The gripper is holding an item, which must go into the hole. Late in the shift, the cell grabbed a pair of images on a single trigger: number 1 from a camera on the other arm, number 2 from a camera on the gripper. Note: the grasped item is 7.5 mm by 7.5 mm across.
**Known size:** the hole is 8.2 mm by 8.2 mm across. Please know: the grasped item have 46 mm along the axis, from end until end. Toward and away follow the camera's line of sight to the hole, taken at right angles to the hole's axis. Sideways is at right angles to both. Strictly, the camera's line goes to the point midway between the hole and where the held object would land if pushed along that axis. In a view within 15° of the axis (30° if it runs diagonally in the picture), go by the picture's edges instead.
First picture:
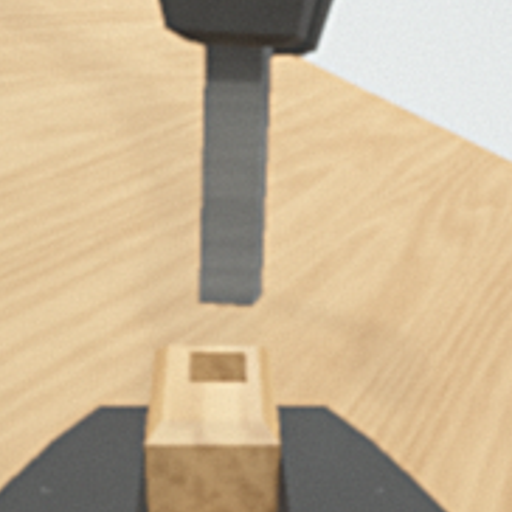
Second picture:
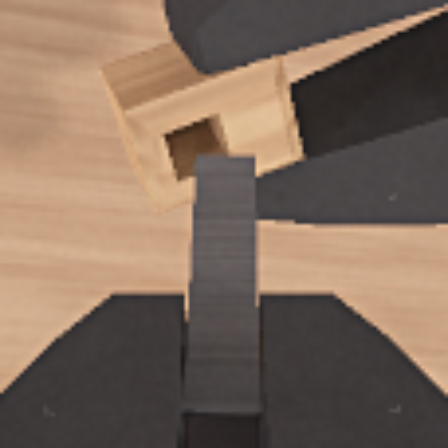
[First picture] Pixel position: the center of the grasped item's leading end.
(231, 300)
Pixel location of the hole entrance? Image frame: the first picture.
(217, 367)
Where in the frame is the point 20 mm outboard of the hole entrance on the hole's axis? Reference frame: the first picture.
(218, 241)
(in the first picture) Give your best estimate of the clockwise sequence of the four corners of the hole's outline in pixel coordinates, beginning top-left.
(190, 351), (245, 351), (247, 383), (189, 383)
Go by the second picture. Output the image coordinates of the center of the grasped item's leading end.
(225, 177)
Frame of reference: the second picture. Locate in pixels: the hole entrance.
(198, 147)
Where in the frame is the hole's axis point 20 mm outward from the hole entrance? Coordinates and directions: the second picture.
(245, 225)
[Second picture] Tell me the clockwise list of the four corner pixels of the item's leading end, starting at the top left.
(195, 153), (255, 153), (254, 201), (196, 201)
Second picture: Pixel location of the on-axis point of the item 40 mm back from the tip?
(222, 399)
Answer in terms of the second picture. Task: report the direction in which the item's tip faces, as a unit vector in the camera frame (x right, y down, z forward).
[0.00, -0.61, 0.79]
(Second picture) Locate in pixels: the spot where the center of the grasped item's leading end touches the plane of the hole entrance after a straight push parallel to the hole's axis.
(199, 135)
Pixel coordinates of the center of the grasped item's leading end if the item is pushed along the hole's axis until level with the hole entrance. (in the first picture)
(230, 369)
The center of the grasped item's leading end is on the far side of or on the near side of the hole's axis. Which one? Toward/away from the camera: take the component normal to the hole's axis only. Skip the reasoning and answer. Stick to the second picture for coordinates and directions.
Near side
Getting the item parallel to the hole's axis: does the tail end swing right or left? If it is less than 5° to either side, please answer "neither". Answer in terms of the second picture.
Right
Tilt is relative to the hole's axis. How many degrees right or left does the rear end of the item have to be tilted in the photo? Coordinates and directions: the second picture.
18° right.
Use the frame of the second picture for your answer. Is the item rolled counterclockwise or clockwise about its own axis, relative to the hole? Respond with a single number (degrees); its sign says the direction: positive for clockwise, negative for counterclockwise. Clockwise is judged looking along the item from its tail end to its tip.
13
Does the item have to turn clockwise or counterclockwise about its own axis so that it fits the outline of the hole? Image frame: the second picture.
Counterclockwise
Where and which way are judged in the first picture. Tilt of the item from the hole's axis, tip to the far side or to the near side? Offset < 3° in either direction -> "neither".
Near side
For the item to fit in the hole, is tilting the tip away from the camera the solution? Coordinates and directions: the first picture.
Yes
